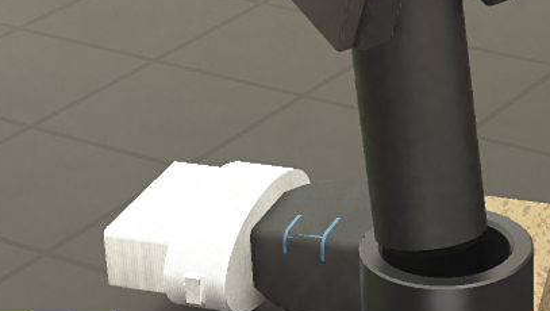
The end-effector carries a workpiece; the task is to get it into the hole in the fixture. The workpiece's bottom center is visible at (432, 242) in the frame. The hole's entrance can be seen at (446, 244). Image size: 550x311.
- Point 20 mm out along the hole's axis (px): (443, 139)

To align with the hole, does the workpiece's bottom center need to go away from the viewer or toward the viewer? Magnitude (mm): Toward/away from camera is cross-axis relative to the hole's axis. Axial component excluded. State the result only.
2.0 mm away

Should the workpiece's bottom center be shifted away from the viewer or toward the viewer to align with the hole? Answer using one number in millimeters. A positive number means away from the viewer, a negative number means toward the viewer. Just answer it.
2.0
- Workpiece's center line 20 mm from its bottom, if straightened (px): (429, 136)

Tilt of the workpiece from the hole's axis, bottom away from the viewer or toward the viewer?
Toward

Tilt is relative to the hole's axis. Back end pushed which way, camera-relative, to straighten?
Toward the camera.
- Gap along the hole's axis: 1.6 mm
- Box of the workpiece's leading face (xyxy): [387, 227, 476, 257]
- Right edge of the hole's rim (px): (510, 243)
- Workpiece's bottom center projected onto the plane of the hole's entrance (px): (432, 250)
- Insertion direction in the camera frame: [0.02, 0.91, 0.42]

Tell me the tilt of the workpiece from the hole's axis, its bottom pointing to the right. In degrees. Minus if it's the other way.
5

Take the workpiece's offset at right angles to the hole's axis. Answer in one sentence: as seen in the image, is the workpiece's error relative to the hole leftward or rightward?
Its error is leftward.

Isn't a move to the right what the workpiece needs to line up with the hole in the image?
Yes
